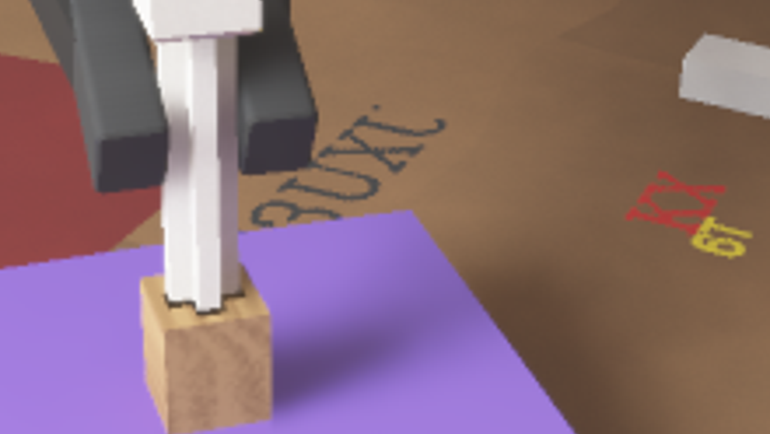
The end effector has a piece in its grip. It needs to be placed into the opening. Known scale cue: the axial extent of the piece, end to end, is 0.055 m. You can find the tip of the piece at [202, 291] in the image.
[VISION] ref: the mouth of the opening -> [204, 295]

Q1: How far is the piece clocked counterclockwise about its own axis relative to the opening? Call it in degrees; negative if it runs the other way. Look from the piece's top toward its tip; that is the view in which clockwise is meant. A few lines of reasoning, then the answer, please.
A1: Across its tip, its midline runs from [168, 296] to [237, 287]
Matched to the opening, that would run from [168, 296] to [236, 286]
So it's rolled about 2° clockwise
=> -2

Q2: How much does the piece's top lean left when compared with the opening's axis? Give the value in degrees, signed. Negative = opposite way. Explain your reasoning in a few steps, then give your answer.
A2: Tip at [202, 291]
30 mm back along its center line: [197, 81]
If it were straight, that would be at [197, 81]
The difference has a component of 0.0 px right
At about 8.2 px/mm, that's 0.0 / 8.2 = 0.0 mm
Its top leans asin(0.0 / 30) = 0° that way
=> 0

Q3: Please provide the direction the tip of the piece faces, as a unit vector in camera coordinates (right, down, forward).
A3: [-0.02, 0.76, 0.65]

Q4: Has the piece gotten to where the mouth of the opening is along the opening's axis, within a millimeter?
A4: yes

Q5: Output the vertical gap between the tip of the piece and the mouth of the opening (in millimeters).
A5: 0.2

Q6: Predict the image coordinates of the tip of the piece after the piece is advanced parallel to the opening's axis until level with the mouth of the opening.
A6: [202, 292]

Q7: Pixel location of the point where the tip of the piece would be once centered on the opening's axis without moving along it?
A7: [204, 294]
